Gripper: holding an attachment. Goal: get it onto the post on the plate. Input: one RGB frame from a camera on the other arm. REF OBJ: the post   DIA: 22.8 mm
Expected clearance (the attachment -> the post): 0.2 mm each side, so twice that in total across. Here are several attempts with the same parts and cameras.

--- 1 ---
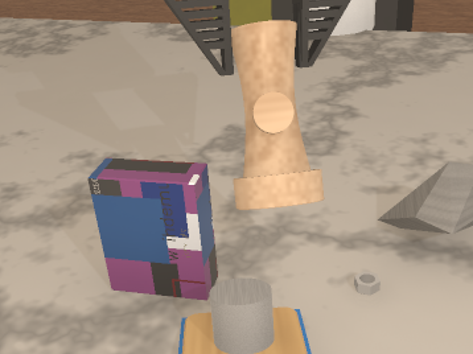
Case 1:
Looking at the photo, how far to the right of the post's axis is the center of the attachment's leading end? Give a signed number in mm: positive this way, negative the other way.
16.8
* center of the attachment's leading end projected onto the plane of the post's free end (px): (282, 258)
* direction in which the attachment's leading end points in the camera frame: [0.11, 0.99, 0.12]
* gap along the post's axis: 23.0 mm

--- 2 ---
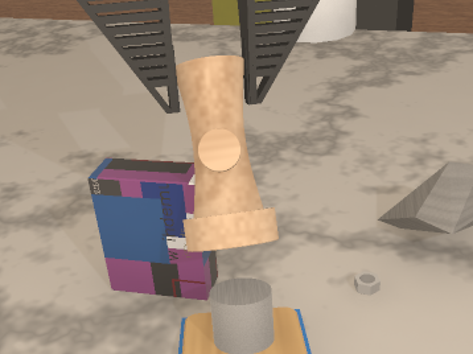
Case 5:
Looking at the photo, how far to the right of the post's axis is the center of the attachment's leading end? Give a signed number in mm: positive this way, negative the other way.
-1.4
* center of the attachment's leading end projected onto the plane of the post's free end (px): (235, 279)
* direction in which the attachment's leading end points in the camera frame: [0.14, 0.99, 0.06]
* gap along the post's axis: 14.0 mm

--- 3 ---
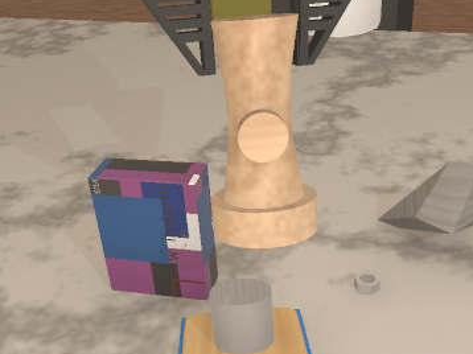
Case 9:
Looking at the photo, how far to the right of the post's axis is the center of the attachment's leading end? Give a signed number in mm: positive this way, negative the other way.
10.1
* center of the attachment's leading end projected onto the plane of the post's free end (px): (269, 303)
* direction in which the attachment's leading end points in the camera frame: [0.08, 0.92, 0.37]
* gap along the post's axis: 27.5 mm
